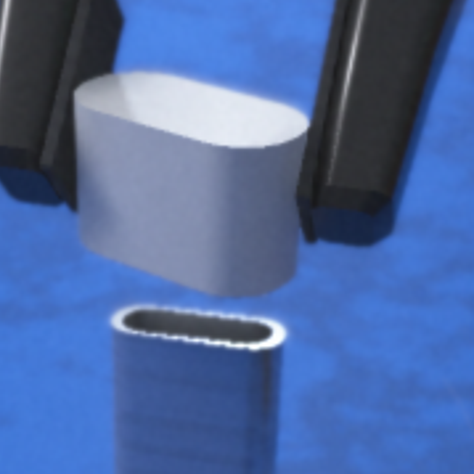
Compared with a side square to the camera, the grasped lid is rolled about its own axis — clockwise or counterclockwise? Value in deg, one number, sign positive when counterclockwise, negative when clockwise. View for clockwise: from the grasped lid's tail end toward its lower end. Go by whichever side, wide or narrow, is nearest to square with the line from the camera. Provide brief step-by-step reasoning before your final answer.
Across its lower end, its midline runs from (94, 221) to (285, 287)
Square to the camera, that would run from (67, 251) to (303, 255)
So it's rolled about 36° clockwise
Final answer: -36
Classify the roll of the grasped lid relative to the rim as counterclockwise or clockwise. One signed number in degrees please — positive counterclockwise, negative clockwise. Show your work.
Across its lower end, its midline runs from (94, 221) to (285, 287)
Matched to the rim, that would run from (73, 238) to (302, 269)
So it's rolled about 21° clockwise
Final answer: -21
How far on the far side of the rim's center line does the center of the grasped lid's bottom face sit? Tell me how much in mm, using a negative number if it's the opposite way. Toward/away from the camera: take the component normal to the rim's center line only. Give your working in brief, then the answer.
Lower end at (185, 253), rim at (197, 326)
Gap along the axis ≈ 9.3 mm
Pushed straight on, it lands at (184, 349)
Its miss has a component of 24.0 px to the near side
Scale that way ≈ 4.52 px/mm
Offset = 24.0 / 4.52 = 5.3 mm
Final answer: -5.3
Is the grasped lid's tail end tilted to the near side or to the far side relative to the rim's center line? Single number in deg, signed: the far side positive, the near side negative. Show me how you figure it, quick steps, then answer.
If it were straight, the grasped lid would be seen about 69° from end-on
It's seen about 64° from end-on
Its tail end leans 69 - 64 = 5° to the near side, so its lower end points to the far side
Final answer: -5
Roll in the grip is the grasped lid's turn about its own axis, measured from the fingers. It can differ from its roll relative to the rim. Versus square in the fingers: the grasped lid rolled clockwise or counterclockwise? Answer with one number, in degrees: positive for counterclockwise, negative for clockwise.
-21
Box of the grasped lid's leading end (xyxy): [79, 211, 296, 300]
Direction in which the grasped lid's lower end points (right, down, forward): [-0.01, 0.82, 0.57]
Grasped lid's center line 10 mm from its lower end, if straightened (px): (187, 140)
